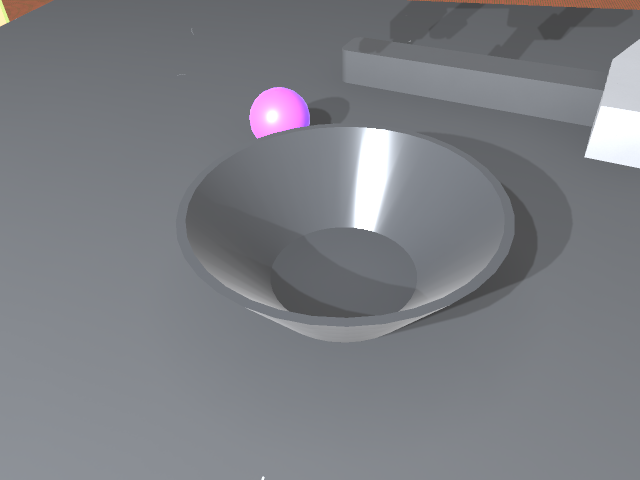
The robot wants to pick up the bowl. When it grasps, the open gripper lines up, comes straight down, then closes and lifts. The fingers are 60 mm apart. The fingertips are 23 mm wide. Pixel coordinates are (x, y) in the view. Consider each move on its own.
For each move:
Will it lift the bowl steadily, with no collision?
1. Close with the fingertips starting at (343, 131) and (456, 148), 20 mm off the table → No
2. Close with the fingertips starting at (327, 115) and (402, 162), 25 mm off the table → No
